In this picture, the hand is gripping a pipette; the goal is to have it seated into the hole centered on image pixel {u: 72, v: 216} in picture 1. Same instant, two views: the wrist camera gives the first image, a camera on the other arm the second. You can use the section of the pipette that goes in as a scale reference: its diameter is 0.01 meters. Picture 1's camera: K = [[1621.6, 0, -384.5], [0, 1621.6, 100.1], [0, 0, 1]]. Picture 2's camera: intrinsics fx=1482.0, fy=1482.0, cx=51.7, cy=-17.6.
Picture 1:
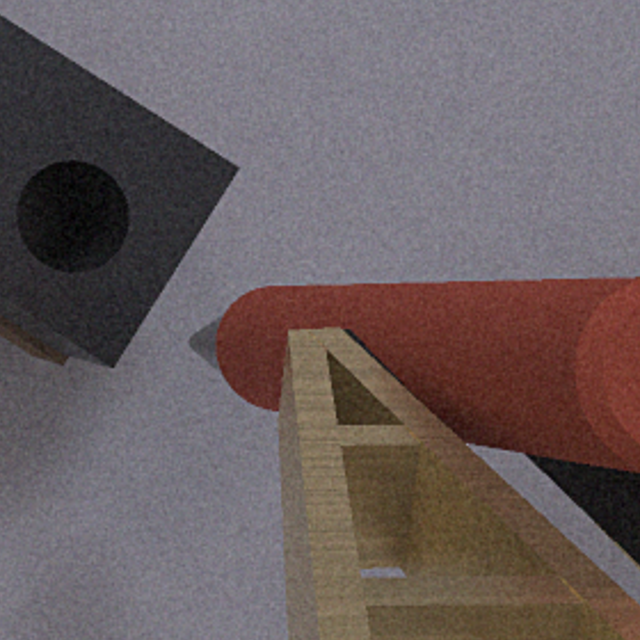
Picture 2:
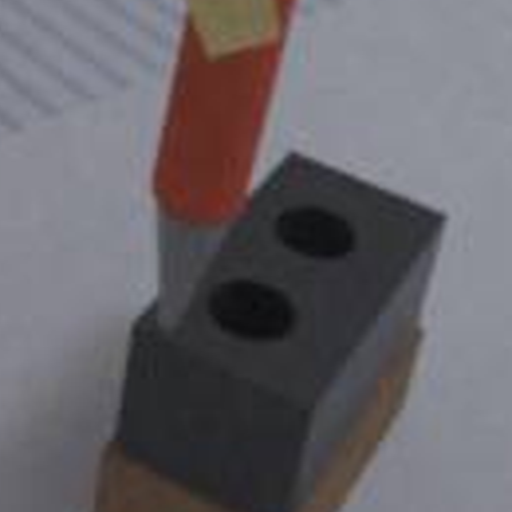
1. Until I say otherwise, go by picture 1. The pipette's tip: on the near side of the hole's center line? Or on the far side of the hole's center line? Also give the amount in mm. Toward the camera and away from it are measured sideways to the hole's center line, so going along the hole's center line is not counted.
12.2 mm to the far side
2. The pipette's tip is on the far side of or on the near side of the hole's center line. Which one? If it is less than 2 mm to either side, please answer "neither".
Far side
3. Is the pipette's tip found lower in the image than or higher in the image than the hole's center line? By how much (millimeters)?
12.0 mm lower
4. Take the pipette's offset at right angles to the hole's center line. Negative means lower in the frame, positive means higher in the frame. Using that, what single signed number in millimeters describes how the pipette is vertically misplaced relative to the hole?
-12.0 mm
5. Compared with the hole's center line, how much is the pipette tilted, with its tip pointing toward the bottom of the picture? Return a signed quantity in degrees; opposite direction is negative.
+2
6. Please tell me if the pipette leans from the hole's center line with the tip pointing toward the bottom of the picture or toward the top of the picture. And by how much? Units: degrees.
2° down
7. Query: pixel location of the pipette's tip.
(198, 342)
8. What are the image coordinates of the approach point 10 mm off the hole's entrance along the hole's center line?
(98, 215)
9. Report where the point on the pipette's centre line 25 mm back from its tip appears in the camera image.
(297, 349)
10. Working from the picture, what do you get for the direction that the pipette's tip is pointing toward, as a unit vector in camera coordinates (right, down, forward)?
[0.01, 0.12, 0.99]
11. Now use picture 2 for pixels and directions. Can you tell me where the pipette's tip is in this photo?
(167, 323)
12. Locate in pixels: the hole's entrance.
(251, 310)
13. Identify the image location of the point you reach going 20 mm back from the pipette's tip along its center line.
(196, 196)
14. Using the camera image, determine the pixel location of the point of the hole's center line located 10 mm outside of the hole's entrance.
(263, 251)
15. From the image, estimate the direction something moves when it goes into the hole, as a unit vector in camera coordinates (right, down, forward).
[-0.09, 0.87, 0.48]
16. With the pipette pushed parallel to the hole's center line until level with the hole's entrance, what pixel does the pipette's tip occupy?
(161, 362)
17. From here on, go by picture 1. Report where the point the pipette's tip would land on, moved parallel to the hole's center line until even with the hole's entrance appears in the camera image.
(178, 338)
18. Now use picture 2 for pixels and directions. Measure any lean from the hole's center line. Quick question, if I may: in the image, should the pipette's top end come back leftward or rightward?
It should come back 3° leftward.
